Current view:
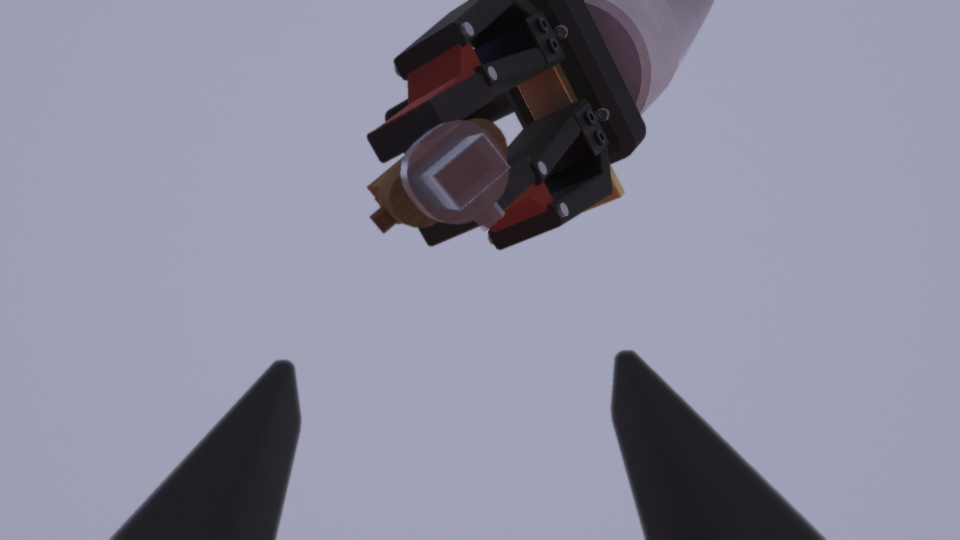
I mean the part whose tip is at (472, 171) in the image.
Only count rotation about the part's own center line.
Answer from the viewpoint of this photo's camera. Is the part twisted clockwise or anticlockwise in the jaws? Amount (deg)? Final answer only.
10 degrees anticlockwise

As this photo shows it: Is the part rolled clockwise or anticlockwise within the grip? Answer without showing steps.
Anticlockwise
